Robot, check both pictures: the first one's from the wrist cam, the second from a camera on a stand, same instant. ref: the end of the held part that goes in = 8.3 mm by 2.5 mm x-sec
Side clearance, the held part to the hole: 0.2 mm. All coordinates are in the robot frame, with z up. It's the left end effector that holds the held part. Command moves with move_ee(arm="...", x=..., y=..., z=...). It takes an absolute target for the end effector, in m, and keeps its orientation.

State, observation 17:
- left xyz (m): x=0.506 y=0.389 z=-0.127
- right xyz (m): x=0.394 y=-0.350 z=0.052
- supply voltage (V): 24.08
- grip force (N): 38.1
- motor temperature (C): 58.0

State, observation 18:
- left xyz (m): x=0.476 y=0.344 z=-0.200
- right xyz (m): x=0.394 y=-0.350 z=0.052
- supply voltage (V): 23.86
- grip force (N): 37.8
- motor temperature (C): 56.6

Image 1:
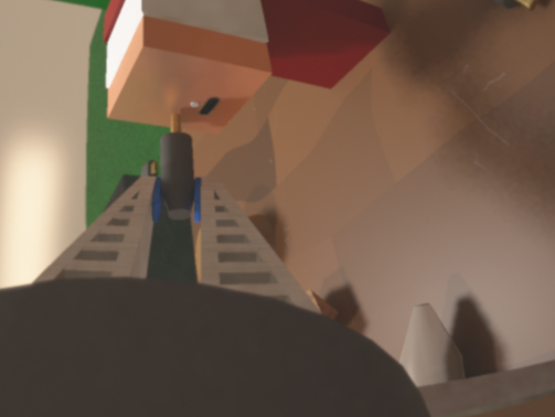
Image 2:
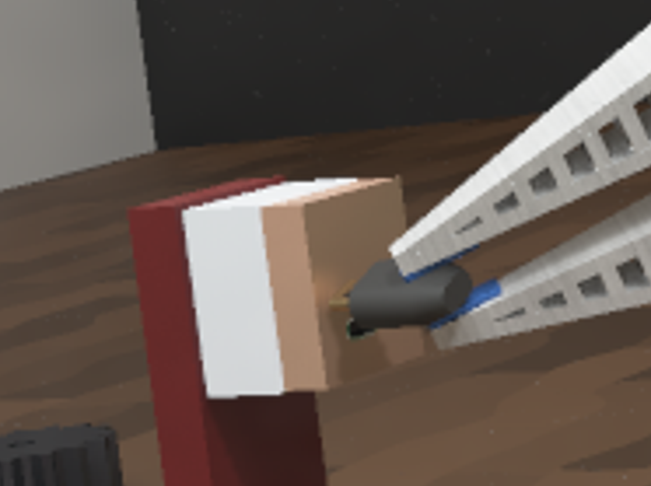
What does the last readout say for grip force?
37.8 N
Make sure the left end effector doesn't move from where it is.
move_ee(arm="left", x=0.476, y=0.344, z=-0.200)
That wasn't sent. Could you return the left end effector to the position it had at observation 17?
move_ee(arm="left", x=0.506, y=0.389, z=-0.127)
